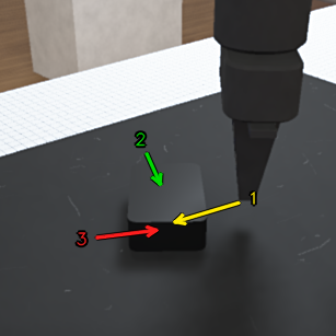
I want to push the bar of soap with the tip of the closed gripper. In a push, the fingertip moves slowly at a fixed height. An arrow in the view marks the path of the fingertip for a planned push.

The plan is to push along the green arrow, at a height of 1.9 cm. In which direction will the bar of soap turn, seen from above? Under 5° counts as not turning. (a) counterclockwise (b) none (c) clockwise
b
